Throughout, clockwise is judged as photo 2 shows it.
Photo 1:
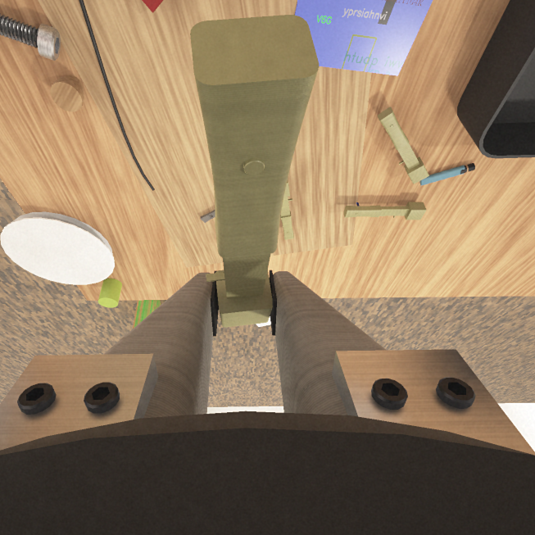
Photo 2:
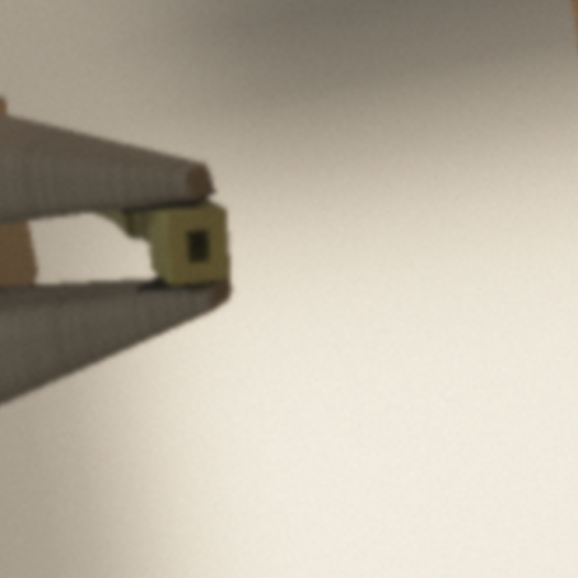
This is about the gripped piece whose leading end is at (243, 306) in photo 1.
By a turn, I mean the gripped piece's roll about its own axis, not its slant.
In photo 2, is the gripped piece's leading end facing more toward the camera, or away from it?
Toward
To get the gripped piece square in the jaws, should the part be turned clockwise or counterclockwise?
Counterclockwise
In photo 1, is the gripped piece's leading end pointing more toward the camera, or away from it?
Away
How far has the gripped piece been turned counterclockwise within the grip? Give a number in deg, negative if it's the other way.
-6
